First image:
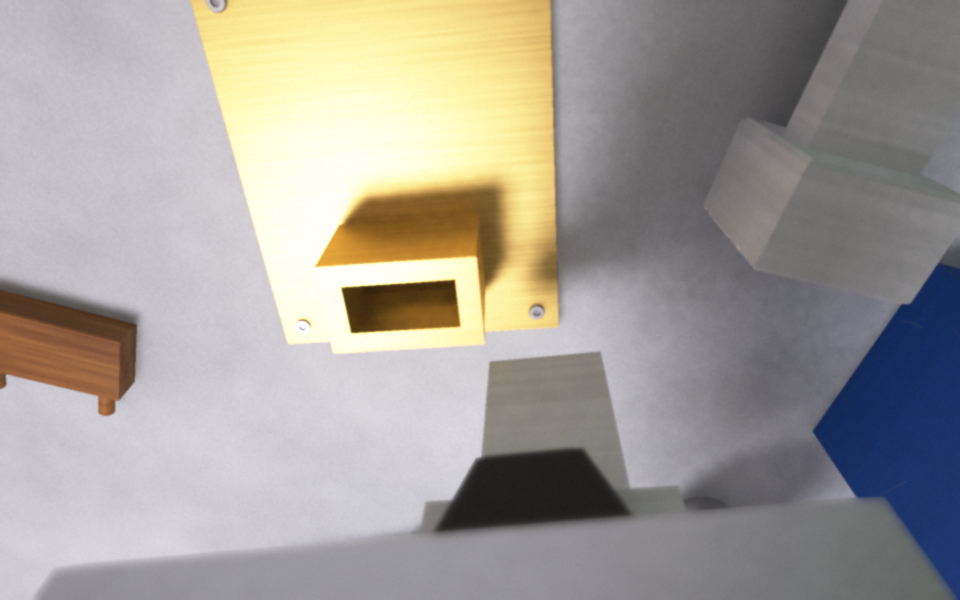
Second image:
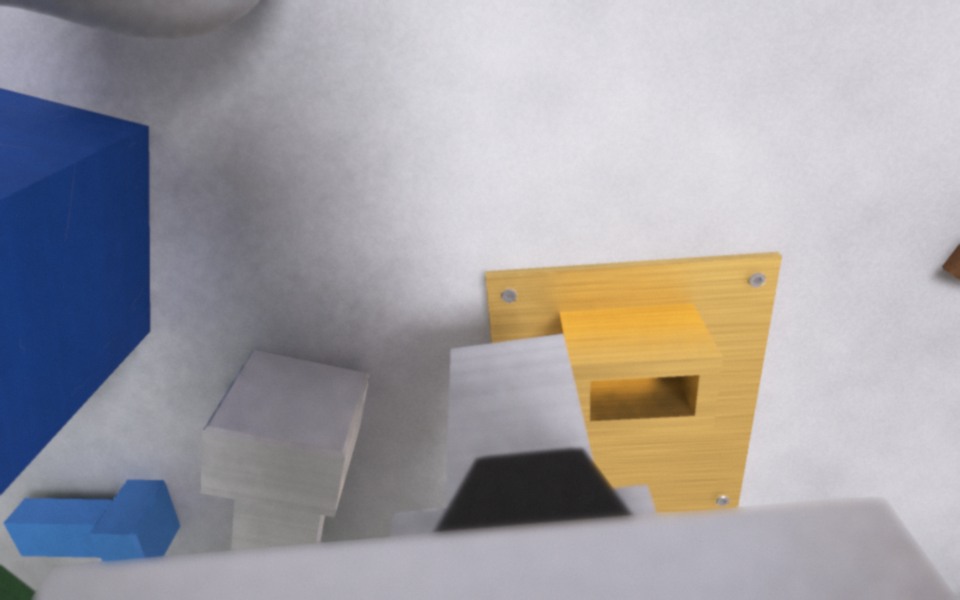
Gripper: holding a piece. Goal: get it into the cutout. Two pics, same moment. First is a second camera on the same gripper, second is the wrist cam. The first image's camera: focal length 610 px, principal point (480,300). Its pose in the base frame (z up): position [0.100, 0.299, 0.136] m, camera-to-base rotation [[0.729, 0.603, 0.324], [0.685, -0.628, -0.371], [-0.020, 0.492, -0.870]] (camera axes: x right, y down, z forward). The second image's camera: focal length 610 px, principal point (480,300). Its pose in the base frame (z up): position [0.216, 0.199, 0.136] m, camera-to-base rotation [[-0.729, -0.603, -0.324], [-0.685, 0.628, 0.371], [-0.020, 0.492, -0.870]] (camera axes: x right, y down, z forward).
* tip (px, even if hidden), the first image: (546,374)
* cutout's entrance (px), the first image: (401,307)
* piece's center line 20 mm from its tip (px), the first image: (550,436)
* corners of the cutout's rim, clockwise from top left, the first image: (339,286), (455,278), (461,327), (350,334)
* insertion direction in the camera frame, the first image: [0.02, -0.49, 0.87]
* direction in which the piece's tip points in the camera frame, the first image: [0.06, -0.46, 0.89]
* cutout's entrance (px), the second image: (643,398)
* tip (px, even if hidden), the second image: (509,358)
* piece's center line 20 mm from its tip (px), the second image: (516,425)
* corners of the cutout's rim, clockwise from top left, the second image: (590,380), (699,374), (694,415), (590,421)
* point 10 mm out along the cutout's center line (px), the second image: (653,428)
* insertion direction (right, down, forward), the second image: [0.02, -0.49, 0.87]
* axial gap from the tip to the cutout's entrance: 4.4 mm
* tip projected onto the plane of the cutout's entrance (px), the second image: (509,346)
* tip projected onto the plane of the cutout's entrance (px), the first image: (545,362)
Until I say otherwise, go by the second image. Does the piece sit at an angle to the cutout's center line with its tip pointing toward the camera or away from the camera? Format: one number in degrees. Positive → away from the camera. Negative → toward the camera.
-3
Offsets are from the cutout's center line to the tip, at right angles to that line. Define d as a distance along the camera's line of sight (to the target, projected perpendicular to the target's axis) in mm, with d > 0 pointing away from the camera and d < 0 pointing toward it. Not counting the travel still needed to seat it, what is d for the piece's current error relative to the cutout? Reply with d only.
-20.5
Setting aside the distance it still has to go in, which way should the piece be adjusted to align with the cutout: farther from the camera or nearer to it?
Farther
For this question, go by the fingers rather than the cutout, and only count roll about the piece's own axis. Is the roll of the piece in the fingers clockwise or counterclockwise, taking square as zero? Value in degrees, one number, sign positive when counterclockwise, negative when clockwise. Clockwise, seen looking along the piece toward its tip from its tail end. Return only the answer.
0
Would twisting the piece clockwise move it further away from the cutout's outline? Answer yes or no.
No
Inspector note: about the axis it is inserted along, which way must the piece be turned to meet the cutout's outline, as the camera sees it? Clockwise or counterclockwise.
clockwise
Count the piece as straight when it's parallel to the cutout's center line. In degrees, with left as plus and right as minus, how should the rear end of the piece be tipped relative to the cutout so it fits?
+2°
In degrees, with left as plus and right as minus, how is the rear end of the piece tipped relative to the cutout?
-2°
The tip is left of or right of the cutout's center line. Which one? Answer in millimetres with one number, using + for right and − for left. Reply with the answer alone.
-26.7
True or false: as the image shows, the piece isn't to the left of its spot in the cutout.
False
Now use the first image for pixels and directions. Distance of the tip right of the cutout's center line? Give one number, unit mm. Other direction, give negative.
31.3
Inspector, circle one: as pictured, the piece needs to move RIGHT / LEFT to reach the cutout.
Left
